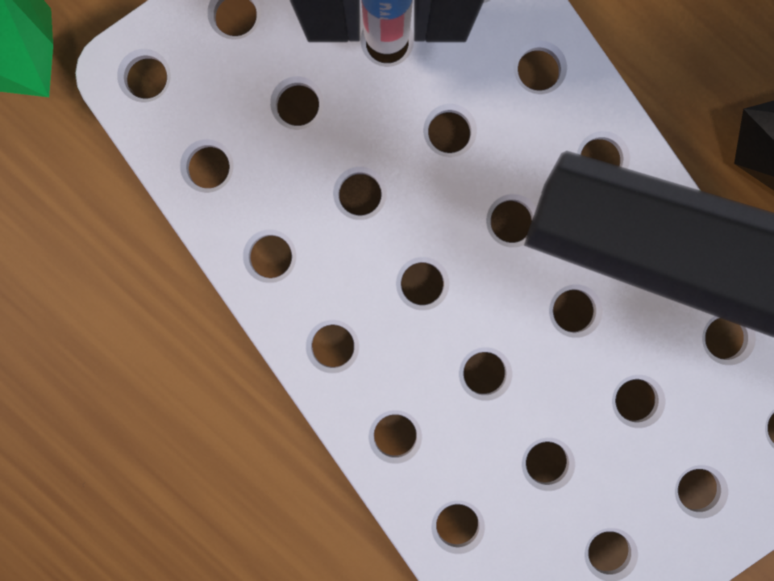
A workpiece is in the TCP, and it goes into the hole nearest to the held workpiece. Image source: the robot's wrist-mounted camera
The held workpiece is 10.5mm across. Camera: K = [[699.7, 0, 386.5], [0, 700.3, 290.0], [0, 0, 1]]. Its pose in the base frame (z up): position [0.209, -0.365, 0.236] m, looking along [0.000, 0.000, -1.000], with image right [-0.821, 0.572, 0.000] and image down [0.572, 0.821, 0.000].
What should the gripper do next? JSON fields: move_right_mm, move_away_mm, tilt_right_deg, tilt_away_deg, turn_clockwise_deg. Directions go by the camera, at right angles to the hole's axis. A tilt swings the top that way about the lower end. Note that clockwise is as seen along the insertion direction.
{"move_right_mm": 0.1, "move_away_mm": 3.3, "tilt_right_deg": 0, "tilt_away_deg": 0, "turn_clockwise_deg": 0}
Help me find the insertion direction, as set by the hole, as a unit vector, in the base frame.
[0.00, 0.00, -1.00]
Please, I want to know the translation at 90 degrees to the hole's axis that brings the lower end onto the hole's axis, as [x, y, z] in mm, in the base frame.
[-1.9, -2.7, 0.0]
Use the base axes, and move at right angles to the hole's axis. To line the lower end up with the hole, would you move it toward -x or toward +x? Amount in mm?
-x, 1.9 mm
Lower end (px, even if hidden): [387, 31]
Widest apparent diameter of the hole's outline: 44 px
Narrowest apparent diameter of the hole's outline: 43 px
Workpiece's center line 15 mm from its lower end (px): [387, 4]
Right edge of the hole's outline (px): [409, 40]
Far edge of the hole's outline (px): [387, 18]
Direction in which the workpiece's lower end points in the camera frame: [0.00, 0.00, 1.00]
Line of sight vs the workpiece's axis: 20.3°
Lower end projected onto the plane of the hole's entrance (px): [387, 53]
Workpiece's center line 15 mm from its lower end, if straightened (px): [387, 4]
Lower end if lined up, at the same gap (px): [387, 16]
